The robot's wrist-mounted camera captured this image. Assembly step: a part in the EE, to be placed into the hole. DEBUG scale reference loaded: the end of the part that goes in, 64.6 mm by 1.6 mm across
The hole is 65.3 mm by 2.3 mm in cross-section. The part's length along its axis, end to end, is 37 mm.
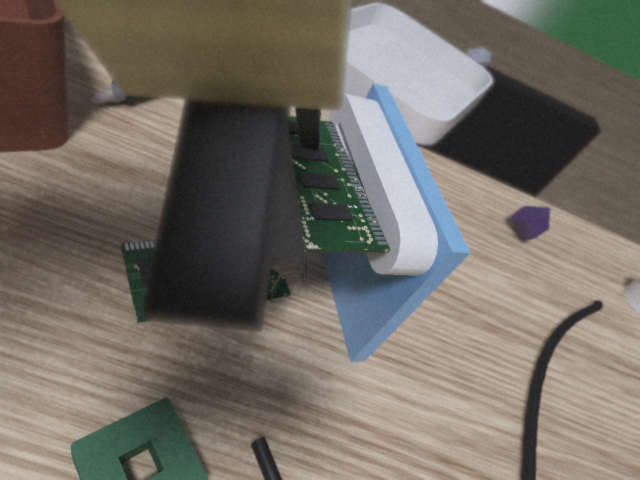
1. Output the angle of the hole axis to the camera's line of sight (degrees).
62°

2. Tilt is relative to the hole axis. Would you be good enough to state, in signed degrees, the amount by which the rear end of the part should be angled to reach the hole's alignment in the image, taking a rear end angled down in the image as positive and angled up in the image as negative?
-2°

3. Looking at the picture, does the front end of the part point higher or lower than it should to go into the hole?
higher

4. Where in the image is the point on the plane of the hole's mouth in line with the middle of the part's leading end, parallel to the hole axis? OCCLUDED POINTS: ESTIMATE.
(364, 180)

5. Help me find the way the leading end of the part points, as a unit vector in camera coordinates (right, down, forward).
[0.90, 0.02, 0.43]

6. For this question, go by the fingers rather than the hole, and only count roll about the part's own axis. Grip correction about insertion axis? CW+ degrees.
+27°

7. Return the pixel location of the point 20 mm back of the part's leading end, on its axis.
(306, 175)

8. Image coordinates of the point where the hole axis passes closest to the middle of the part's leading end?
(350, 178)

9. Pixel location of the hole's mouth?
(357, 179)

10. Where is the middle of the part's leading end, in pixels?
(357, 180)

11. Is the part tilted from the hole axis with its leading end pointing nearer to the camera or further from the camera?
Further

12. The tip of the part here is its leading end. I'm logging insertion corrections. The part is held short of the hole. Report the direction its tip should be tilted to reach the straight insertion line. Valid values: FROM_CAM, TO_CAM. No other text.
TO_CAM

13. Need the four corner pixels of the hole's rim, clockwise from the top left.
(339, 121), (384, 246), (381, 250), (336, 126)

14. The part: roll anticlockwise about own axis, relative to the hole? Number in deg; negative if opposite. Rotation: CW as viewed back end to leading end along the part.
1

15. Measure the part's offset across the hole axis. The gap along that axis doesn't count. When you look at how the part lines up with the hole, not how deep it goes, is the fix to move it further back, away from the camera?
Yes

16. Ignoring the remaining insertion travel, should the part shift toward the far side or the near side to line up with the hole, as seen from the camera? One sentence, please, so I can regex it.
It should shift toward the far side.

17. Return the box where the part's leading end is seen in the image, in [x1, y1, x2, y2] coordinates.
[332, 123, 389, 249]
